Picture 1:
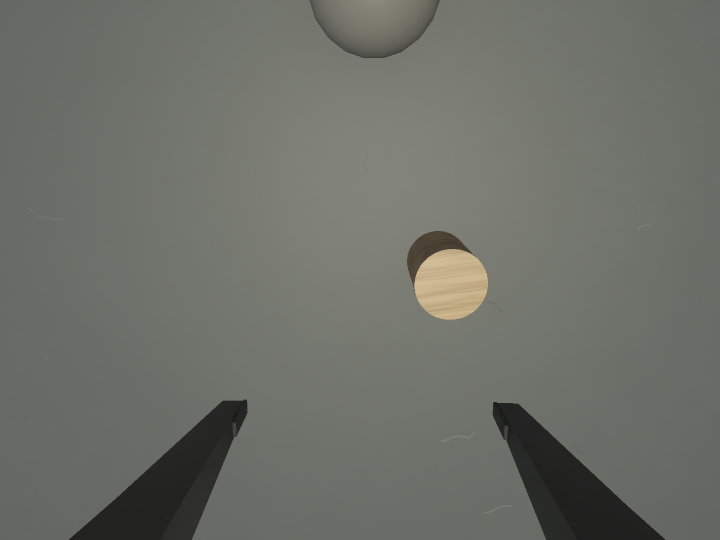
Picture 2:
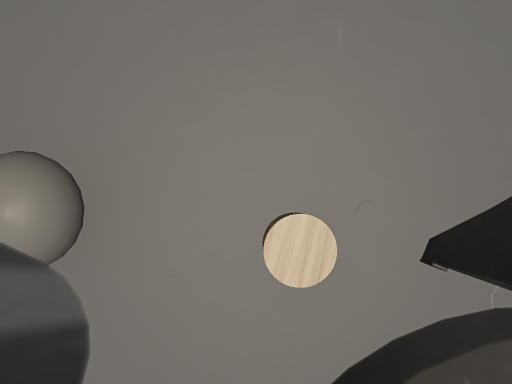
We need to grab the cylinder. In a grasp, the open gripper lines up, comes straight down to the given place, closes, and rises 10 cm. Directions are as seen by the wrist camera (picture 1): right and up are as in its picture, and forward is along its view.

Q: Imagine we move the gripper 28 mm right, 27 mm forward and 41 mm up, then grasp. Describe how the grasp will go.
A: It's held firmly, and lifts cleanly.

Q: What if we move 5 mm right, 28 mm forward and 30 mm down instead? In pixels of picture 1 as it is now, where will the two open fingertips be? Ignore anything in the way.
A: (278, 466) and (487, 469)

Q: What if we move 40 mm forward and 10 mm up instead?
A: (269, 354) and (466, 356)

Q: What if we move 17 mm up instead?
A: (247, 350) and (492, 352)

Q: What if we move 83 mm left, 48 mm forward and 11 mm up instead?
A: (68, 348) and (257, 349)

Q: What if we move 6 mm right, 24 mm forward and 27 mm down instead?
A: (279, 464) and (494, 467)
